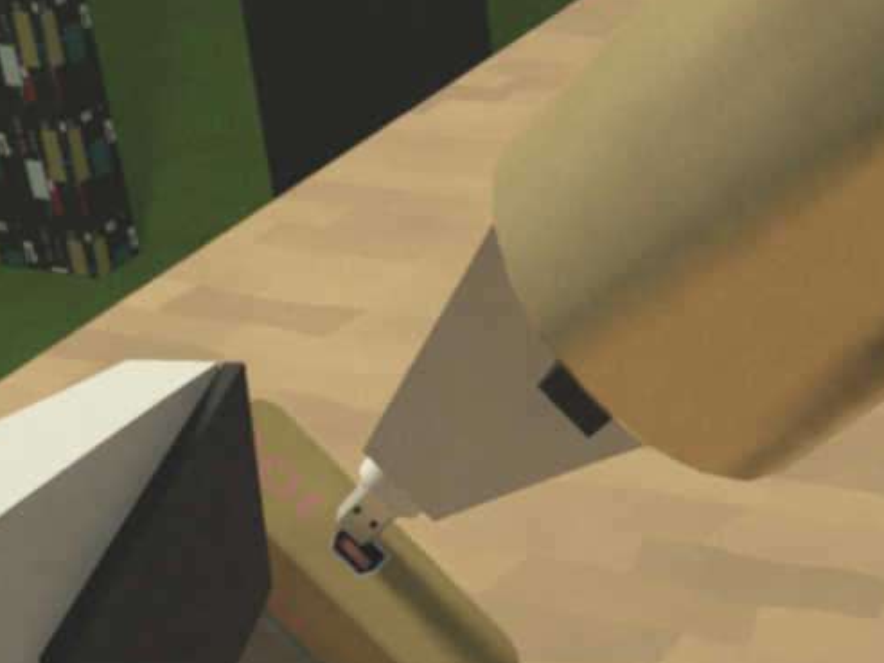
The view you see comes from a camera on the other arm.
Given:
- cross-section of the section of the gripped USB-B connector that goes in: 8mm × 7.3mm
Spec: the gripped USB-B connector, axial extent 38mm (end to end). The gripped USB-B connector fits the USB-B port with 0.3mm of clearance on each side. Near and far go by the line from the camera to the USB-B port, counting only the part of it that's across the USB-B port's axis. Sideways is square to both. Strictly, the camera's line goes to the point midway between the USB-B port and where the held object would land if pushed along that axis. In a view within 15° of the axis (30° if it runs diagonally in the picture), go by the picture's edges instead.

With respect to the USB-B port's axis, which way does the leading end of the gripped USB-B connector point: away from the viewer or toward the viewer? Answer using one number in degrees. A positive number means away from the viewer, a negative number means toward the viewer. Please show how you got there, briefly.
If it were straight, the gripped USB-B connector would be seen about 46° from end-on
It's seen about 46° from end-on
Its tail end leans 46 - 46 = 0°
=> 0
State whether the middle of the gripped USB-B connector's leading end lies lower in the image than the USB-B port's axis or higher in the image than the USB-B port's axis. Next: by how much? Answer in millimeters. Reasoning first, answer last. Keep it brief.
Leading end at [357, 523], USB-B port at [357, 550]
Gap along the axis ≈ 1.7 mm
Pushed straight in, it lands at [352, 528]
Its miss has a component of 19.6 px toward the top of the picture
Scale that way ≈ 6.02 px/mm
Offset = 19.6 / 6.02 = 3.3 mm
=> 3.3 mm higher
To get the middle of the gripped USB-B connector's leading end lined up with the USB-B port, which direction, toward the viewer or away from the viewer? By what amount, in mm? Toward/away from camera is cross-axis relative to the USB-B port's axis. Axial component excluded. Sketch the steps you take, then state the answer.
Leading end at [357, 523], USB-B port at [357, 550]
Gap along the axis ≈ 1.7 mm
Pushed straight in, it lands at [352, 528]
Its miss has a component of 11.2 px away from the viewer
Scale that way ≈ 4.16 px/mm
Offset = 11.2 / 4.16 = 2.7 mm
=> 2.7 mm toward
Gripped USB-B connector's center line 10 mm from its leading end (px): [388, 491]
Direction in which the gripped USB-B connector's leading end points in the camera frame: [-0.61, 0.48, 0.63]
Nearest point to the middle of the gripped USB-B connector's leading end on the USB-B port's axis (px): [362, 545]
